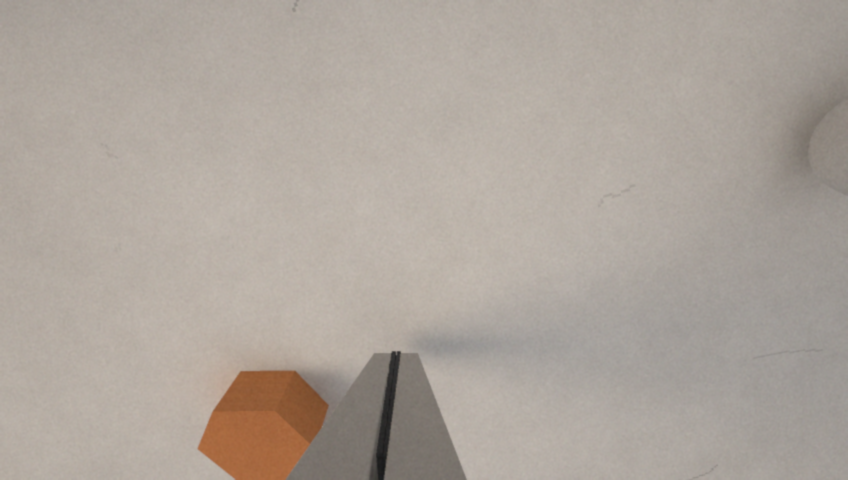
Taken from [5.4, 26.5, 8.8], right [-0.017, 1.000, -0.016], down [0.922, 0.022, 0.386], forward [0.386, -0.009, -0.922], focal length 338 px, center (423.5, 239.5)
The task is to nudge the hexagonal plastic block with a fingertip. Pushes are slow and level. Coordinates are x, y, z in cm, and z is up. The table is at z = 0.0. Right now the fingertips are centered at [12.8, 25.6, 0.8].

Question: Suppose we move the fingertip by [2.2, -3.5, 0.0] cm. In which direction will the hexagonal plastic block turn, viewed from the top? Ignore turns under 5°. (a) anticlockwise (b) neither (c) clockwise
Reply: b
